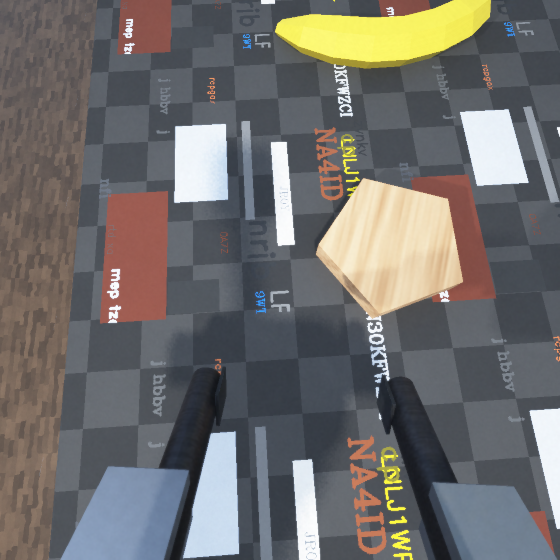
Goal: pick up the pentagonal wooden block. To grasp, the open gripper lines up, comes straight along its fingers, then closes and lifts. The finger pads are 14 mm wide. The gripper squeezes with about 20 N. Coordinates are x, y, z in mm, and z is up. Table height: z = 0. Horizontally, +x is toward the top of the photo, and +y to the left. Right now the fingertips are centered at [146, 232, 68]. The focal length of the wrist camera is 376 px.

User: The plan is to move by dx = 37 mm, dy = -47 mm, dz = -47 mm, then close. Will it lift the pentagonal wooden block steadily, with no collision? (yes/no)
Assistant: no

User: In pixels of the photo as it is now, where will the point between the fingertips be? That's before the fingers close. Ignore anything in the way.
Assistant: [381, 315]

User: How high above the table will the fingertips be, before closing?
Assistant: 21 mm
